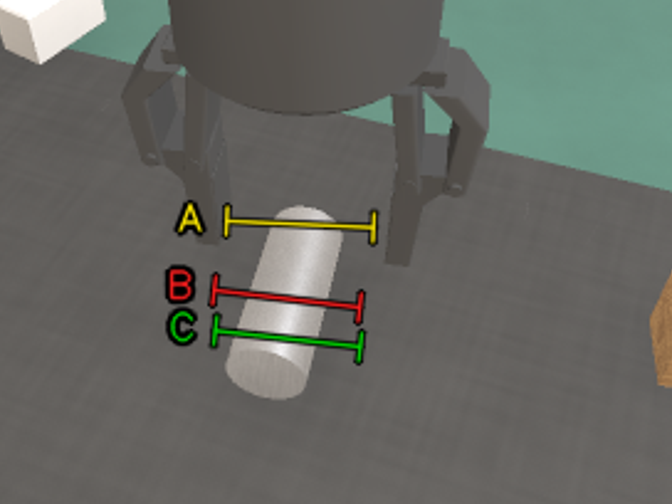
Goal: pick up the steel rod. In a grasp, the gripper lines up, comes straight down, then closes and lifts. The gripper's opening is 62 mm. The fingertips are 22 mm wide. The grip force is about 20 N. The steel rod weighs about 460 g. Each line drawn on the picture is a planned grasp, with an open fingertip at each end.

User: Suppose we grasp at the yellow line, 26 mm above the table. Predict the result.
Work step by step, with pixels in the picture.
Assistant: Open fingertips: (226, 221) and (373, 227)
Way in: clear.
The fingers overlap it by 5 mm from their tips.
They meet a corner or a slope.
That's too steep for friction to hold.
Answer: It slips out of the fingers as they lift.
